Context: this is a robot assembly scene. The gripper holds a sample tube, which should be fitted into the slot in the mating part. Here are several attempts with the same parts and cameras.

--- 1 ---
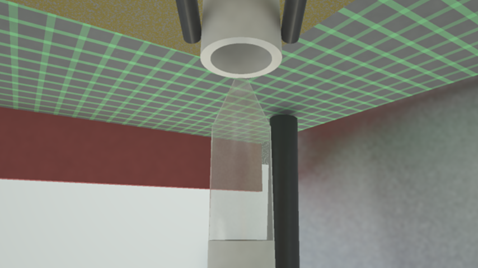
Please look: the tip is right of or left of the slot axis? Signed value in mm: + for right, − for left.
0.0
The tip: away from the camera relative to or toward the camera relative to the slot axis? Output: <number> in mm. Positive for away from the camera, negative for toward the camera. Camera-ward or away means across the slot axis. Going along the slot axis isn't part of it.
0.0
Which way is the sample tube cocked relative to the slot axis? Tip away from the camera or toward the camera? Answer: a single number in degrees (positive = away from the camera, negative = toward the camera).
0
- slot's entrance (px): (241, 60)
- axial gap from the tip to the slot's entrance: 8.5 mm

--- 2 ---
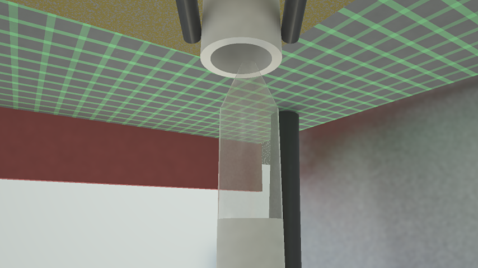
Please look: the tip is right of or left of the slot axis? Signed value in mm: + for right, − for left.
2.8
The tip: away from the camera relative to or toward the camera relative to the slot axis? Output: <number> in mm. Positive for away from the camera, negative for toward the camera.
-1.2
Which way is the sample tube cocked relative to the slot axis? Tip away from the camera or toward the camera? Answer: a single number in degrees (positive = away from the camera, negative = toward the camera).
0
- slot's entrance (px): (241, 60)
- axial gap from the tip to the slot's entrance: 2.3 mm

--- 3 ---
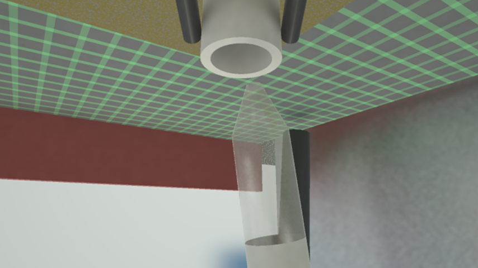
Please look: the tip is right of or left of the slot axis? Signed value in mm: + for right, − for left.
4.5
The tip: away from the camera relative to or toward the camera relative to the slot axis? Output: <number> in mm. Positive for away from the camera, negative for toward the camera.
1.8
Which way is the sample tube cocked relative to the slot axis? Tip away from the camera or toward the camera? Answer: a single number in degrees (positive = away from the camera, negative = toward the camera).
-7
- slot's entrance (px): (241, 60)
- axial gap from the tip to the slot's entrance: 9.3 mm

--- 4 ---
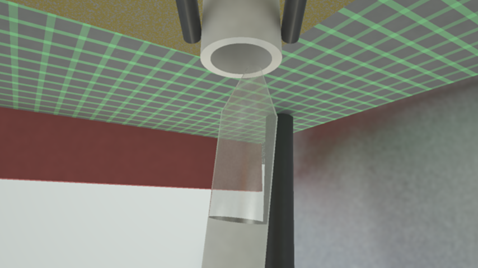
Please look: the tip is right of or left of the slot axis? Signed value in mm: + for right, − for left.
4.9
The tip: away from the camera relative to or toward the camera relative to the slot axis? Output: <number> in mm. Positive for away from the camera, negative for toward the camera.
1.0
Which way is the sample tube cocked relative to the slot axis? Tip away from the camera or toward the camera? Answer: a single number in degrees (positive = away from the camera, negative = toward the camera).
-6
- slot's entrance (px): (241, 60)
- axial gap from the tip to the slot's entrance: 2.9 mm

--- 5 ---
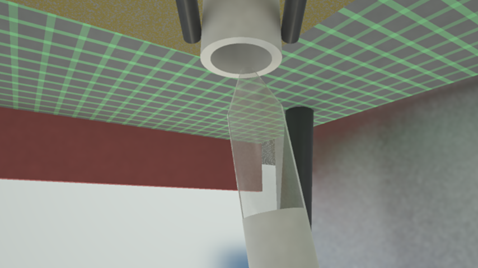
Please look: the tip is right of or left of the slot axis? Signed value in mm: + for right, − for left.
2.2
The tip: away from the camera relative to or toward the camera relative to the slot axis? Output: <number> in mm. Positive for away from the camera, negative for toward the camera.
5.1
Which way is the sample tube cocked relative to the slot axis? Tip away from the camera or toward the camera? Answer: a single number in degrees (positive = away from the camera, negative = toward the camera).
5
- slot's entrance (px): (241, 60)
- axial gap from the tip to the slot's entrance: 1.9 mm

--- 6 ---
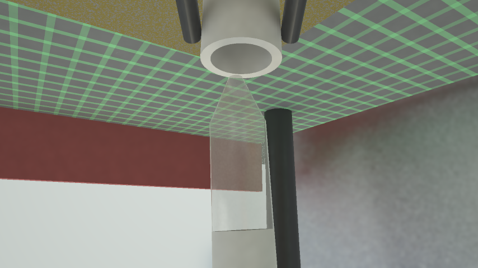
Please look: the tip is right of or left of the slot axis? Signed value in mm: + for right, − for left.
-2.2
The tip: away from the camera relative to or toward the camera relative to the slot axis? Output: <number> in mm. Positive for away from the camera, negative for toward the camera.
3.7
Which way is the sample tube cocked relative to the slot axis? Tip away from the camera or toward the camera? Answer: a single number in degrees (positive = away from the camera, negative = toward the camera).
-1
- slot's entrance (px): (241, 60)
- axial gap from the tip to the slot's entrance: 5.6 mm

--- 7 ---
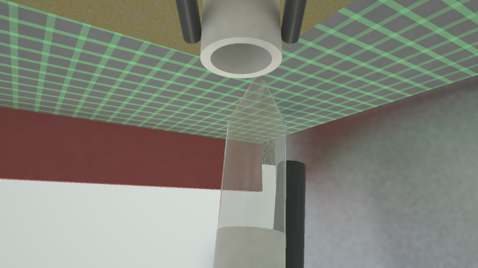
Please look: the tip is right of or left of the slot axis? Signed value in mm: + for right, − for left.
6.6
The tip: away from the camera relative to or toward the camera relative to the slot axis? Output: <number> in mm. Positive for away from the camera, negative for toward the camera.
4.4
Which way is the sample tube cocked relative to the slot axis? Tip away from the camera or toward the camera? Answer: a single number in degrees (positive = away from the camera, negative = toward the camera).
10
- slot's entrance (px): (241, 60)
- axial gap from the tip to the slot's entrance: 7.4 mm

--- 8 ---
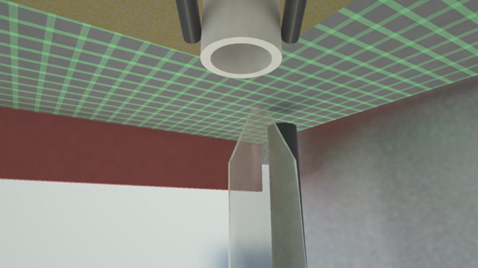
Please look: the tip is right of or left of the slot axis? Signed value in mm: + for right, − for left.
6.2
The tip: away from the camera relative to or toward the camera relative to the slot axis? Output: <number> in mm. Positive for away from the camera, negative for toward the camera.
-8.3
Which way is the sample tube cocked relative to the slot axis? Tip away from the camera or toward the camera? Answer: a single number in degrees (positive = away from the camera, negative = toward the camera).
6
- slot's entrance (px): (241, 60)
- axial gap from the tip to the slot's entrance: 23.3 mm
